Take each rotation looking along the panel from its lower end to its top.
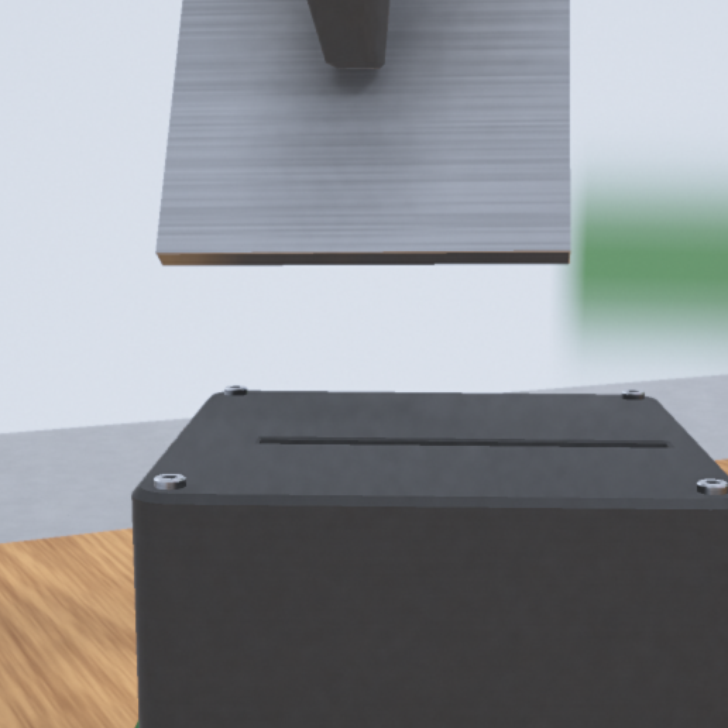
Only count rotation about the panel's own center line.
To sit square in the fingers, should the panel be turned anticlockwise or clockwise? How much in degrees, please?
Anticlockwise, 23.2°
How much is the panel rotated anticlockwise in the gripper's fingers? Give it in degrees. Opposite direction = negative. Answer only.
-23.2
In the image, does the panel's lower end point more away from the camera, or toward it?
Toward
